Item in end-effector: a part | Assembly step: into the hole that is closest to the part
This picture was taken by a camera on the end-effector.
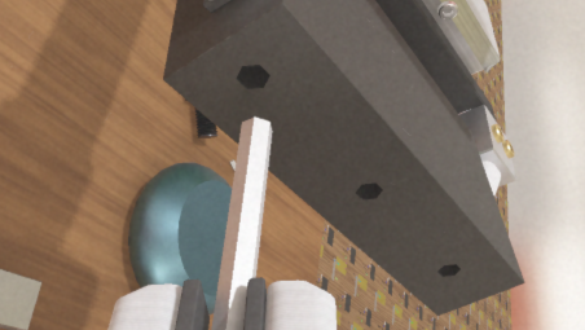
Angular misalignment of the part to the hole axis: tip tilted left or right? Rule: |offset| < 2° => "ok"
Right
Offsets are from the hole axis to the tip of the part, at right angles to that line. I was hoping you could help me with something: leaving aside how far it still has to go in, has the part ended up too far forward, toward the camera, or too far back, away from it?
back
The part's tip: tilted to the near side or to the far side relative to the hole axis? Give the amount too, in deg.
Near side, 12.1°
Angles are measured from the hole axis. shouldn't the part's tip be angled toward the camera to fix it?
no
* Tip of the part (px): (257, 125)
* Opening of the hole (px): (253, 77)
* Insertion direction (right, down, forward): [-0.07, -0.70, 0.71]
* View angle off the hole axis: 38.7°
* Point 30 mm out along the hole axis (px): (250, 255)
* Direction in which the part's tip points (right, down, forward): [0.05, -0.83, 0.55]
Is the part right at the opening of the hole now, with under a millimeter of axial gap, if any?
No
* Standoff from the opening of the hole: 9.0 mm
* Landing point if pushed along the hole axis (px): (257, 82)
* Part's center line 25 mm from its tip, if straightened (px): (256, 292)
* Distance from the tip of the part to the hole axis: 1.1 mm
